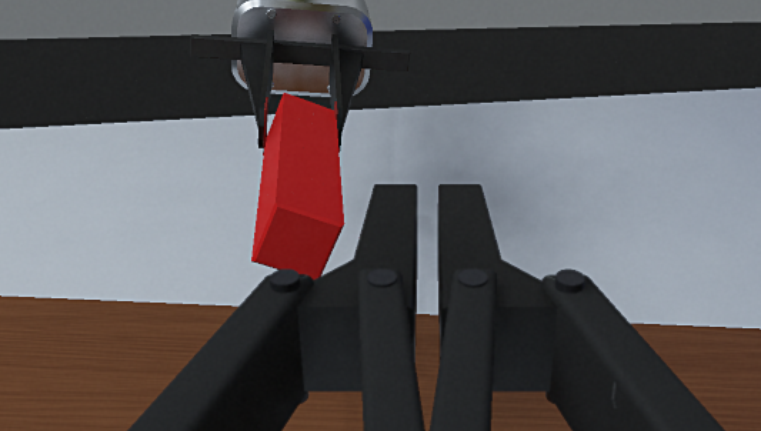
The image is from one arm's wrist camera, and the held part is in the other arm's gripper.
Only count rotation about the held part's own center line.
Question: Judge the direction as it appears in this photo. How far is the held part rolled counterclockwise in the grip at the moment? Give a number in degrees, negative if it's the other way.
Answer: -18

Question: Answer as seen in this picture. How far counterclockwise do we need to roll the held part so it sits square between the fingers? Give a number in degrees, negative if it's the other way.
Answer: +18

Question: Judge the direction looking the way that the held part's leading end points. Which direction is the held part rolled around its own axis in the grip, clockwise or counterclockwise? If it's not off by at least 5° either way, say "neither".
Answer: counterclockwise
